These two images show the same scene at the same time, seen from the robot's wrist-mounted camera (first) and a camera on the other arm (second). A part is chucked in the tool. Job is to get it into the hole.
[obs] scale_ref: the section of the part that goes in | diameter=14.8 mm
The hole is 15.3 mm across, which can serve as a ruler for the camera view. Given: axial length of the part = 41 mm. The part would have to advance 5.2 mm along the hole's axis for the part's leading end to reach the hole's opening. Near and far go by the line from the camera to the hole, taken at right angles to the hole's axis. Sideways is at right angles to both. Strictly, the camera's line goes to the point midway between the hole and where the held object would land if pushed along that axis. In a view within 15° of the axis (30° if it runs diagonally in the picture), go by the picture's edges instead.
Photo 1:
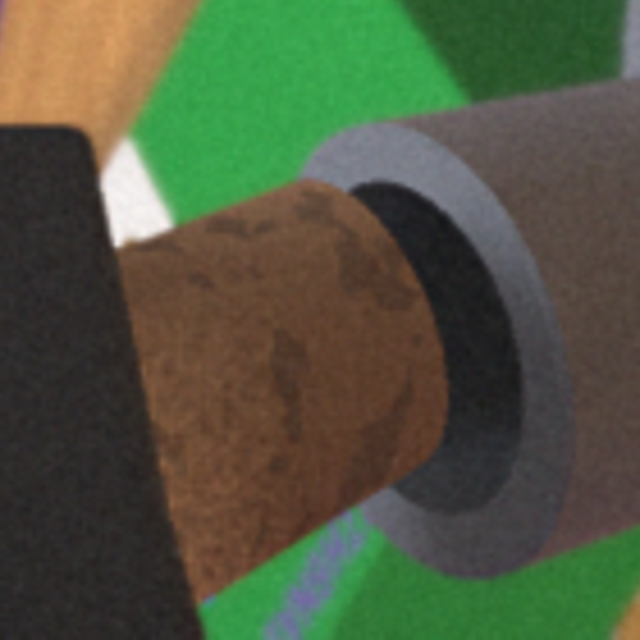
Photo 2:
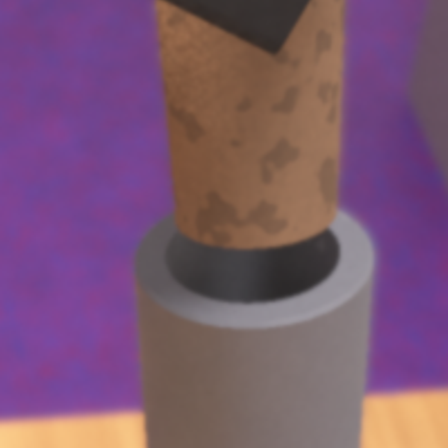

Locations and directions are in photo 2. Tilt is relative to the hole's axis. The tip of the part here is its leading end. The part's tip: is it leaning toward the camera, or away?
toward
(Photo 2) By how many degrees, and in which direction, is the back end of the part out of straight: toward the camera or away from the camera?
10°, away from the camera
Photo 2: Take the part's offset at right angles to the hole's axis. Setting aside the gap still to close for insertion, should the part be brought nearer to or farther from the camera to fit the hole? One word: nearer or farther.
farther
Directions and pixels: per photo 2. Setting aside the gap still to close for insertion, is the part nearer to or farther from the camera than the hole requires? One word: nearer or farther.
nearer
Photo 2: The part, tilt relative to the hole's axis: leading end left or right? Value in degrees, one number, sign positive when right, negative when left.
2
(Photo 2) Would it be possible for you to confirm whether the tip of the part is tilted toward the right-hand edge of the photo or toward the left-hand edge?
It is tilted toward the right-hand edge.
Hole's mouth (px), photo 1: (409, 342)
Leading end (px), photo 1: (348, 321)
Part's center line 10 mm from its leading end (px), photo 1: (210, 389)
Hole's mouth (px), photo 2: (252, 252)
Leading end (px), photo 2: (255, 214)
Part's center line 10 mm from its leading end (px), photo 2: (252, 99)
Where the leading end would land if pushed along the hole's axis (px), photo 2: (255, 265)
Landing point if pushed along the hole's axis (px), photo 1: (414, 305)
